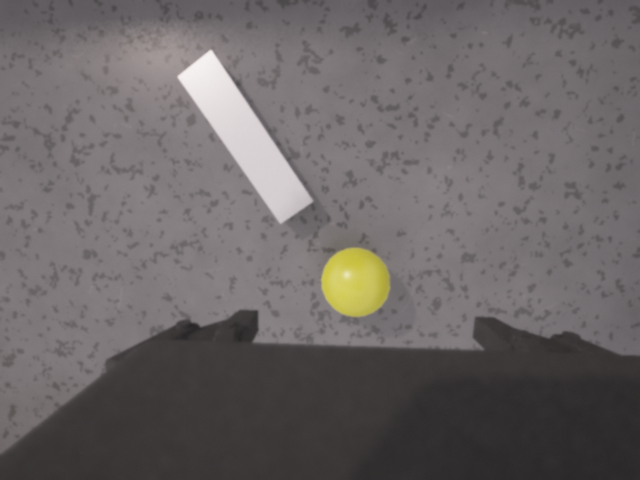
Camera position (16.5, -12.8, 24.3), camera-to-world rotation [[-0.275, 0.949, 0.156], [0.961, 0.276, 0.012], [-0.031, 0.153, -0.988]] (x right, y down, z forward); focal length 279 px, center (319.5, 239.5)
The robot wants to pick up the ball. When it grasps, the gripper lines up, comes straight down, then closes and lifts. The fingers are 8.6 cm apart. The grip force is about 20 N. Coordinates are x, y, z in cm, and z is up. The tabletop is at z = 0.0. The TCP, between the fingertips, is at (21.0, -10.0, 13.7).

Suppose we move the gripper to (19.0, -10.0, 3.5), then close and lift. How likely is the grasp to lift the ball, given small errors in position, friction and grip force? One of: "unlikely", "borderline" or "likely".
unlikely

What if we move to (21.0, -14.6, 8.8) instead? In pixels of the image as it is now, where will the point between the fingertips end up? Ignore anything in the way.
(277, 263)

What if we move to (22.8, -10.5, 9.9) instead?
(337, 320)
